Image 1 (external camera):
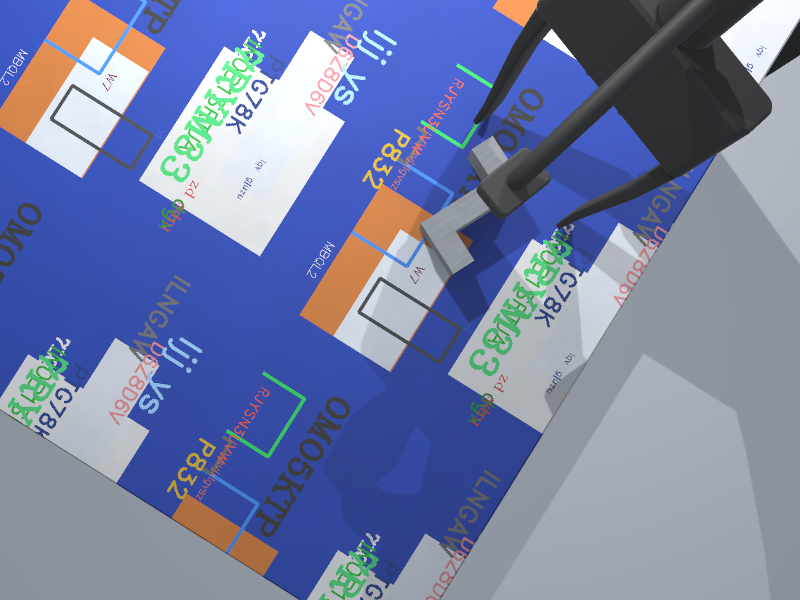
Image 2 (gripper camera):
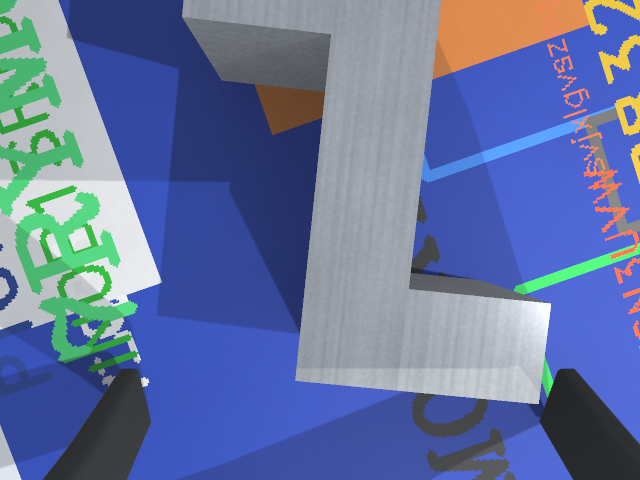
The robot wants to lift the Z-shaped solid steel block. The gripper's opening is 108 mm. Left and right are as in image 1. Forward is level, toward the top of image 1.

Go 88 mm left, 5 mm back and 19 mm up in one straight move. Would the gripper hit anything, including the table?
Yes
